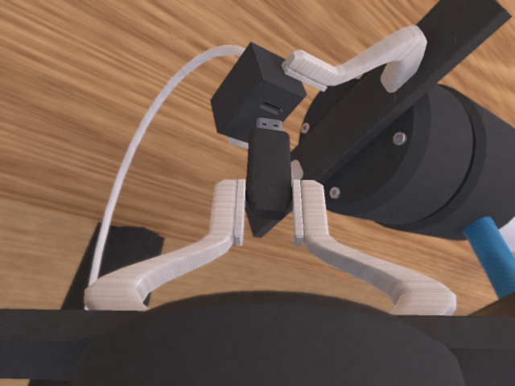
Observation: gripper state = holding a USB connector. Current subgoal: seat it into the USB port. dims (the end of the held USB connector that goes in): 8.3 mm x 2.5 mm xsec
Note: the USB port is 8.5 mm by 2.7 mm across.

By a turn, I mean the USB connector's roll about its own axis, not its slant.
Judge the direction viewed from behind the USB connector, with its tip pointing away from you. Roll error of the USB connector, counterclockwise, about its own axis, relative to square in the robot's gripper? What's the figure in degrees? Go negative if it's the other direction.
-10

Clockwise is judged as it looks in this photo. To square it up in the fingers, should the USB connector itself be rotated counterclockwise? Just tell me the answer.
yes
